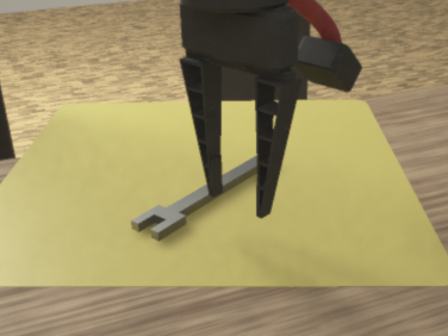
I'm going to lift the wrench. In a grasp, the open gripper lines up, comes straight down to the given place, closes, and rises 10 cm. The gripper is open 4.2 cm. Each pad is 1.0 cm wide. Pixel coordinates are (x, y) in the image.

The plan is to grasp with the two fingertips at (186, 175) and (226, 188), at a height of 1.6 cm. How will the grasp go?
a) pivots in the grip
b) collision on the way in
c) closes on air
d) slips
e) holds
c
